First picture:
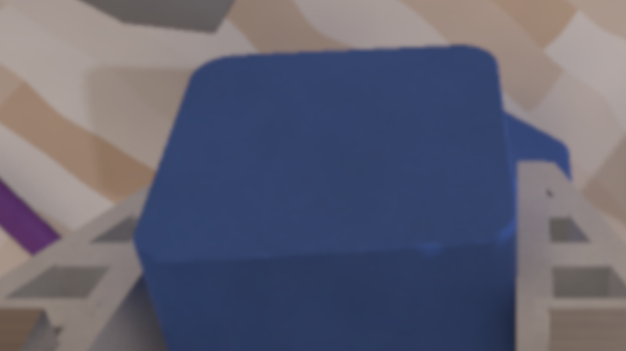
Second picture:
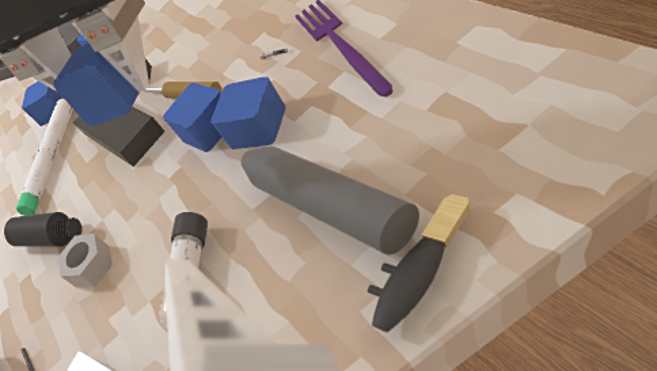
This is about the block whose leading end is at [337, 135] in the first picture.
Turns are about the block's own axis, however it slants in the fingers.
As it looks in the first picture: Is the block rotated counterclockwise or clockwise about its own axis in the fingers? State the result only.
counterclockwise

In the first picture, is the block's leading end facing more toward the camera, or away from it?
toward

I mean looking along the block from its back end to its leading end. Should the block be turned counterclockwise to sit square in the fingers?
yes

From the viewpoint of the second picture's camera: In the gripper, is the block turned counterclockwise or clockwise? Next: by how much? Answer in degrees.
counterclockwise, 5 degrees
